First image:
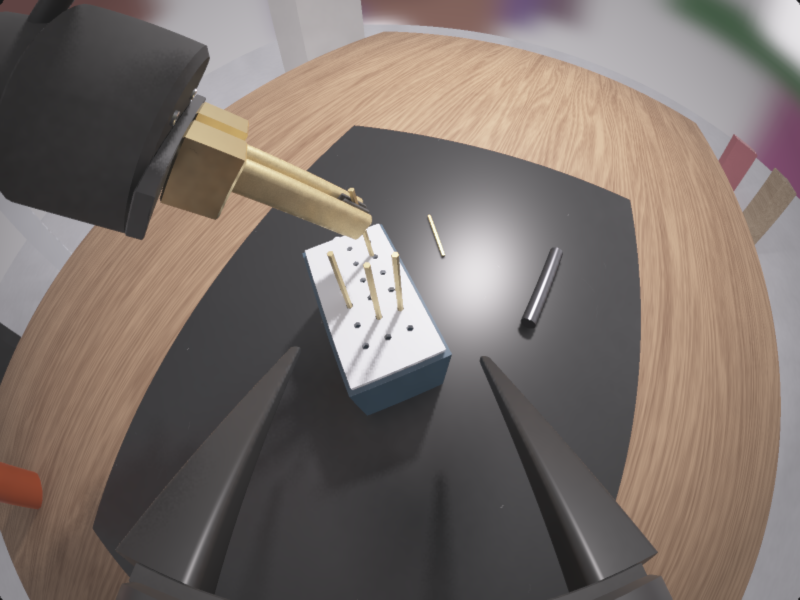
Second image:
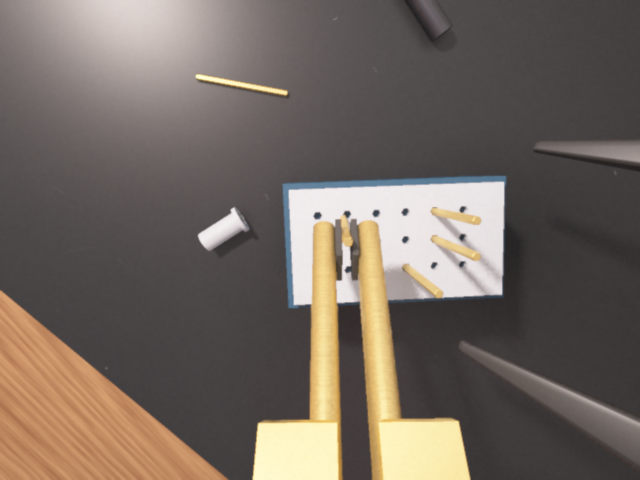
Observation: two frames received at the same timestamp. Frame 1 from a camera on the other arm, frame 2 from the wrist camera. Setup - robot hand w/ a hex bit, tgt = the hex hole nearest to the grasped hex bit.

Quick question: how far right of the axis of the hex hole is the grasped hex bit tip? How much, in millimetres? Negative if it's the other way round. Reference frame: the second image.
-1.8

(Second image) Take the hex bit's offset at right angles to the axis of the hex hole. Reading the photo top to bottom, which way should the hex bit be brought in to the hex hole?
Toward the top

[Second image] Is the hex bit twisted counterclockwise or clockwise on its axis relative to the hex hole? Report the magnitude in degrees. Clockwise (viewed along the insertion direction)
Hard to tell from this view: probably between 21.0° clockwise and 9.0° counterclockwise. A closer look or another angle would help.

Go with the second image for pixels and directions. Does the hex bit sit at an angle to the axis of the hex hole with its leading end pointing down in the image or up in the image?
Up

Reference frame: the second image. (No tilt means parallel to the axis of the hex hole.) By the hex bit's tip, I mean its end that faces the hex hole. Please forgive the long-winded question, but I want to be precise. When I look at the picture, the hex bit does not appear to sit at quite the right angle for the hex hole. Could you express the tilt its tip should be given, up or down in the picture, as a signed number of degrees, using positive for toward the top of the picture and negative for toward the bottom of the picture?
-3.9°
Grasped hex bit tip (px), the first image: [371, 254]
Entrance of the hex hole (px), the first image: [375, 256]
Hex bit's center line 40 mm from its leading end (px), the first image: [354, 200]
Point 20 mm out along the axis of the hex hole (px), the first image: [370, 232]
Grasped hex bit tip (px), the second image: [342, 218]
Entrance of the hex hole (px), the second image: [347, 214]
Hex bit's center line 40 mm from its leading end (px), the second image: [346, 237]
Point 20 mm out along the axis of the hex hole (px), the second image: [353, 219]
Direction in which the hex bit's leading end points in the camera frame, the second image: [0.02, -0.20, 0.98]
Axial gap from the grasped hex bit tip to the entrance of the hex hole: 0.3 mm
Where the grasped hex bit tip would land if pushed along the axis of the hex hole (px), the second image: [342, 218]
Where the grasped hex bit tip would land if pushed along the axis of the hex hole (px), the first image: [371, 255]
